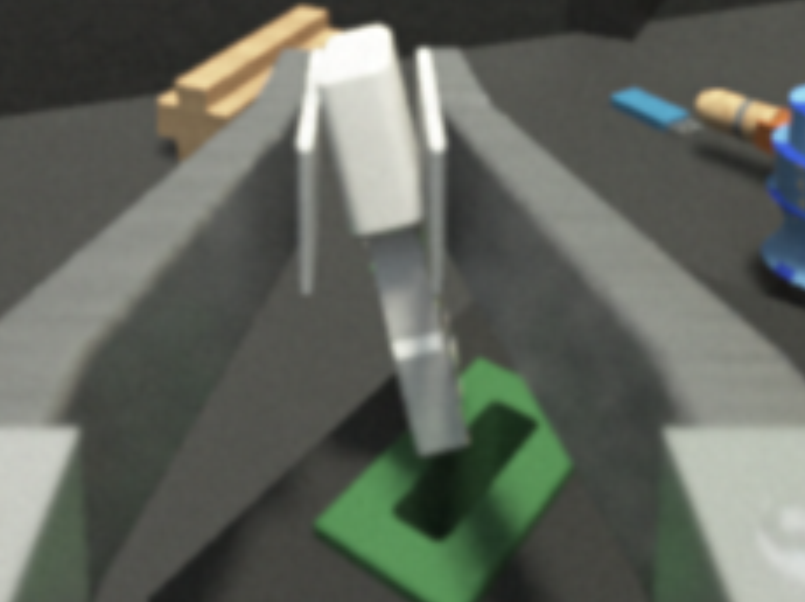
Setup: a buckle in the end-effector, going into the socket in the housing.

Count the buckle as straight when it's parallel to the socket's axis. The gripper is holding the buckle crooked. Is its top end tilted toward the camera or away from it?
away
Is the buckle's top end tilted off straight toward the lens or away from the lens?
Away from the lens, 9 degrees.
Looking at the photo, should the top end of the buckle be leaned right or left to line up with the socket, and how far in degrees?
Right, 15°
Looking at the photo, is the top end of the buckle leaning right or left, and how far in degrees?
Left, 15°
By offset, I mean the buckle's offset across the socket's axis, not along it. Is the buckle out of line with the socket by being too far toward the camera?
No
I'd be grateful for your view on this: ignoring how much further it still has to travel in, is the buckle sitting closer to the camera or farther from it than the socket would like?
farther
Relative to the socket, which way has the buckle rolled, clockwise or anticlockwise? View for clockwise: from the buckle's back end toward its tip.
Anticlockwise
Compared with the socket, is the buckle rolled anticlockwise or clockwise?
Anticlockwise
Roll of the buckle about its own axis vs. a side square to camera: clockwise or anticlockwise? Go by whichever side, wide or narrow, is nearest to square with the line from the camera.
Clockwise
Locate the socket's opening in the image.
[469, 464]
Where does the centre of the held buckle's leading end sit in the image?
[439, 402]
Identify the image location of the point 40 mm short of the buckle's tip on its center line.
[364, 96]
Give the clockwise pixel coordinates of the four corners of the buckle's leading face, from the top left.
[414, 368], [457, 358], [469, 443], [418, 455]
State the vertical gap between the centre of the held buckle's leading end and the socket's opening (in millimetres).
2.6 mm
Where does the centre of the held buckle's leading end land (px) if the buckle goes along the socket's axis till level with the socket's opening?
[439, 421]
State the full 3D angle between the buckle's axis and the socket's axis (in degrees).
17°
